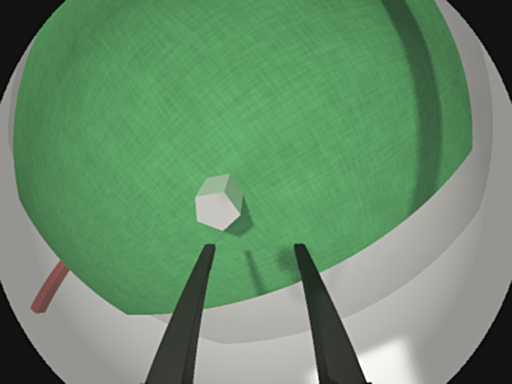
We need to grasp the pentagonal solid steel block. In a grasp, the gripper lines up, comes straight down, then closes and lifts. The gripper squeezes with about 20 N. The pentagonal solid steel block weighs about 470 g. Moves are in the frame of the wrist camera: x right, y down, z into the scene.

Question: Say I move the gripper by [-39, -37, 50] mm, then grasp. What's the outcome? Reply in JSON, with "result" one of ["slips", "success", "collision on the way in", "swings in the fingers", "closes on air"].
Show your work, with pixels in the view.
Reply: Open fingertips: [191, 197] and [247, 197]
Their height above the table: 20 mm
Way in: clear.
The fingers overlap it by 23 mm from their tips.
Width at the pads: 41 mm
Once gripped, the pads press on it about 20° from head-on.
Weight: about 470 g
Center of mass: [219, 200], 3 mm horizontally from the middle of where it's gripped
The pads can hold that.
Answer: {"result": "success"}
